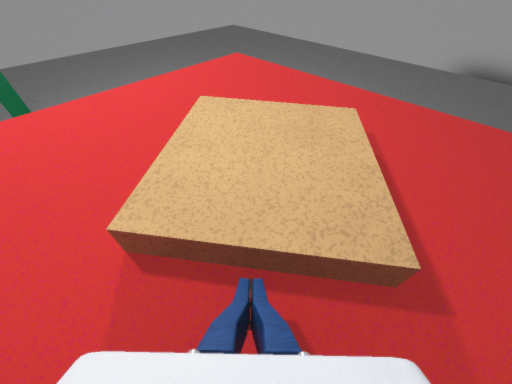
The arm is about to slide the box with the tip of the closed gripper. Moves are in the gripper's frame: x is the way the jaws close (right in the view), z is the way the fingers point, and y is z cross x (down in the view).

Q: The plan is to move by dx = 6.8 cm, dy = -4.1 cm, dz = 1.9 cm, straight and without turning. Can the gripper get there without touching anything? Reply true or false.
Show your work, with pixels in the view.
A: Path of the gripper's tip: (250, 293) to (365, 214)
Height above the table: 1.6 cm to 3.9 cm
After 3.4 cm, a finger hits the box at (312, 255).
Answer: false
